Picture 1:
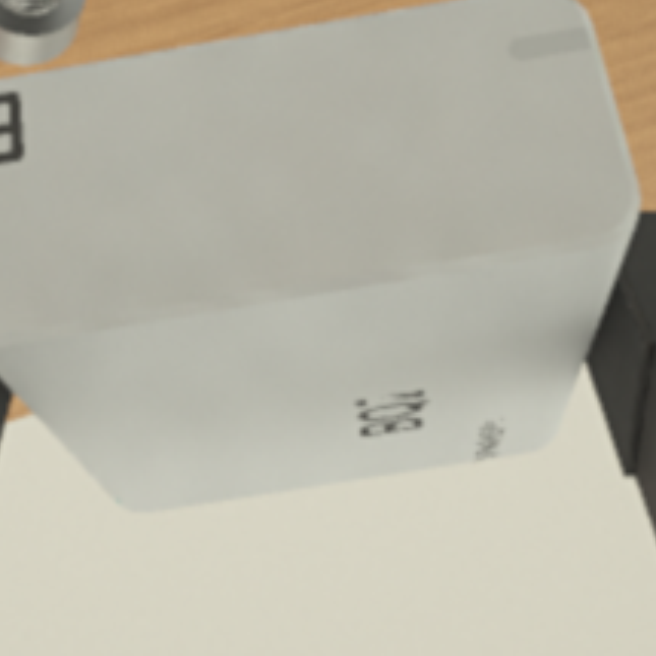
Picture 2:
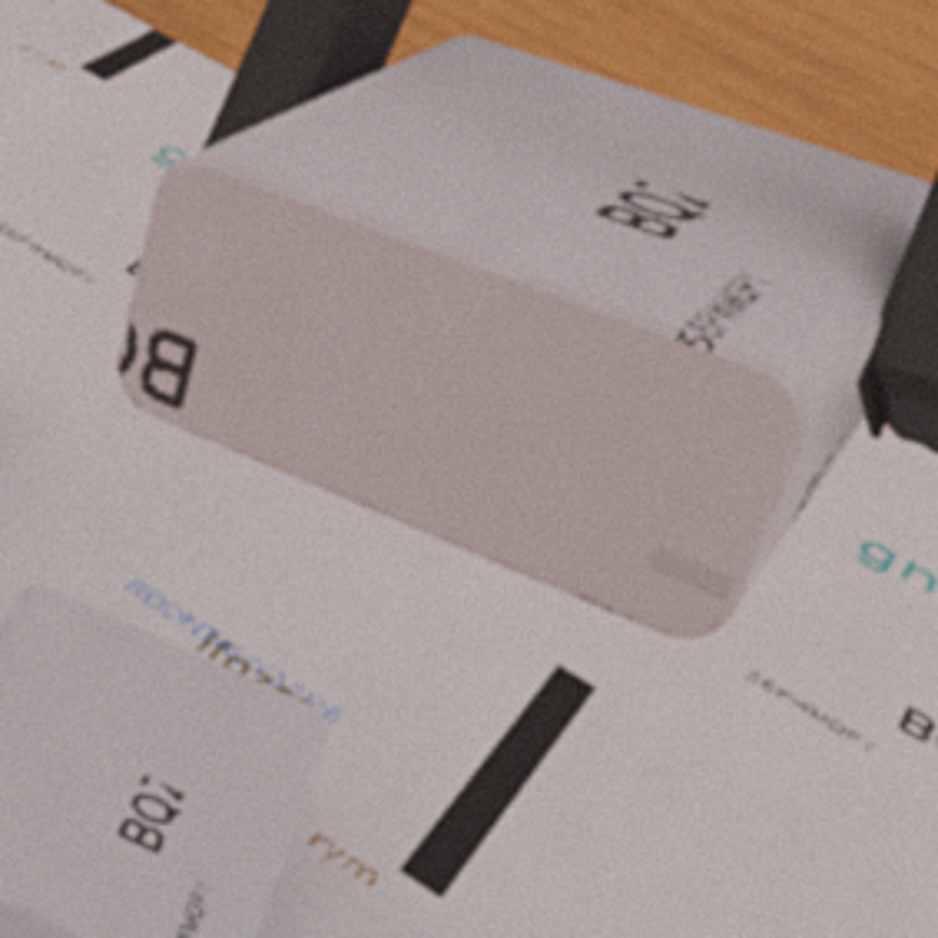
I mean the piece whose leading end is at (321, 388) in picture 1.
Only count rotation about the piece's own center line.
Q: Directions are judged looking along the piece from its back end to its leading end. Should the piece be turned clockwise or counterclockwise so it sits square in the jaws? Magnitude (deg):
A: clockwise, 8°
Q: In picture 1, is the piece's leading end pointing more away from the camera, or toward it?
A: away
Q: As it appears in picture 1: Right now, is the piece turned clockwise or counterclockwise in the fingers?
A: counterclockwise
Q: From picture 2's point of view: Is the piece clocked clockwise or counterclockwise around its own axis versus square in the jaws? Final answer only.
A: clockwise
